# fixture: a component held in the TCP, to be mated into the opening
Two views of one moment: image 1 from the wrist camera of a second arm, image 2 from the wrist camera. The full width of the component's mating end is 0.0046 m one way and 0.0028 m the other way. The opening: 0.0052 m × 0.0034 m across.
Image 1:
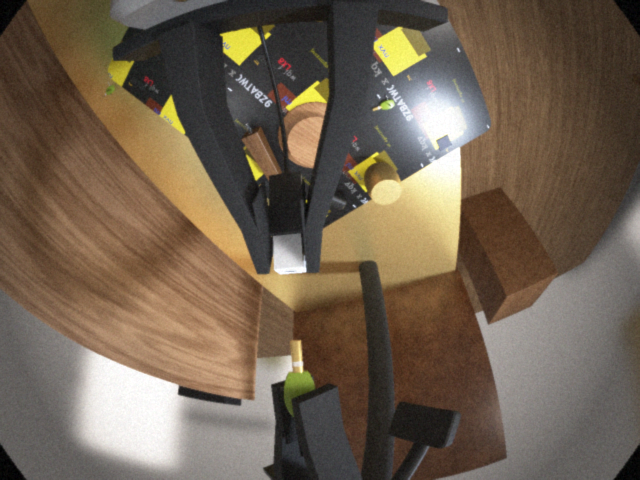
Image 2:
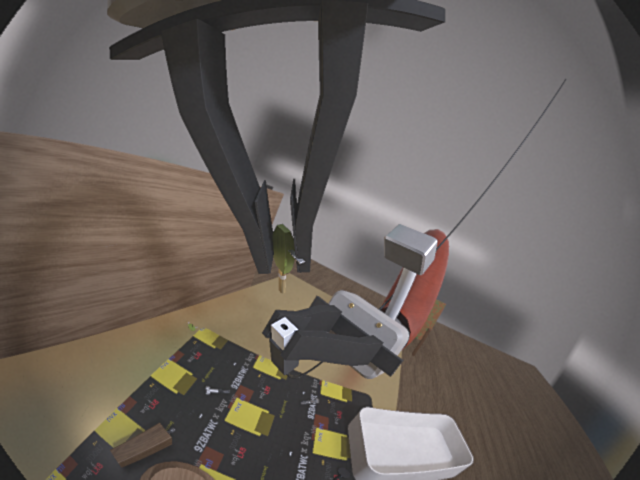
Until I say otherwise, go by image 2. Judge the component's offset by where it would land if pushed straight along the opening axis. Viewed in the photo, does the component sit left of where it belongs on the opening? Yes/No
Yes
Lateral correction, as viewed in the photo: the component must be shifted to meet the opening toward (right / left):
Right
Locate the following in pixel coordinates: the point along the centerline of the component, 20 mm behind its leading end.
(282, 257)
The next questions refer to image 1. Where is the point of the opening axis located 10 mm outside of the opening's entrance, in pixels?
(292, 294)
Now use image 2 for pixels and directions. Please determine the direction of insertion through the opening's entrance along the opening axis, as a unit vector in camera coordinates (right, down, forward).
[-0.10, 0.86, 0.50]
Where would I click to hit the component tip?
(281, 290)
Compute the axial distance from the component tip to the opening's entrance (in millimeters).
29.5
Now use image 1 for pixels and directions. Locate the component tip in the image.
(295, 340)
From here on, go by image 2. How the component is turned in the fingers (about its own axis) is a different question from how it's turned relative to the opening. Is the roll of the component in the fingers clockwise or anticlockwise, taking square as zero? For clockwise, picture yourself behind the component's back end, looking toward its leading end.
anticlockwise
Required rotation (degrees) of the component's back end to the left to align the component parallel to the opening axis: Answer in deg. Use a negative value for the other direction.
1
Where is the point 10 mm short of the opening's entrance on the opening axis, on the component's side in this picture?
(284, 315)
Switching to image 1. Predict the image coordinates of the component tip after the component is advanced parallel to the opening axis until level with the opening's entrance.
(290, 271)
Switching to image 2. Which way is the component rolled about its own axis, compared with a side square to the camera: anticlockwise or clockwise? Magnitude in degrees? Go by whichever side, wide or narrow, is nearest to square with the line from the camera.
Can't tell exactly from this view: probably between 1° anticlockwise and 40° anticlockwise. A closer look or another angle would help.
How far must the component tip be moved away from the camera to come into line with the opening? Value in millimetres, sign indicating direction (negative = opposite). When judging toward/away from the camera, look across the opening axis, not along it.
0.7
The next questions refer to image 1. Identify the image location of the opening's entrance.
(290, 271)
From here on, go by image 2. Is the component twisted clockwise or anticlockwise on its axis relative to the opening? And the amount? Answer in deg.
Unclear from this view: probably between 32° clockwise and 2° clockwise. A closer look or another angle would help.
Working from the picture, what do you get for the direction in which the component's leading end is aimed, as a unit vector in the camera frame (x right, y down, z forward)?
[-0.11, 0.87, 0.49]
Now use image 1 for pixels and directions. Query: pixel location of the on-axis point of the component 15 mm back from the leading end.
(298, 374)
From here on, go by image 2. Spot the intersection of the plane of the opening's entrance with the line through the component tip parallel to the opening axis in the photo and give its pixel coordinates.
(282, 327)
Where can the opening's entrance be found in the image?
(284, 326)
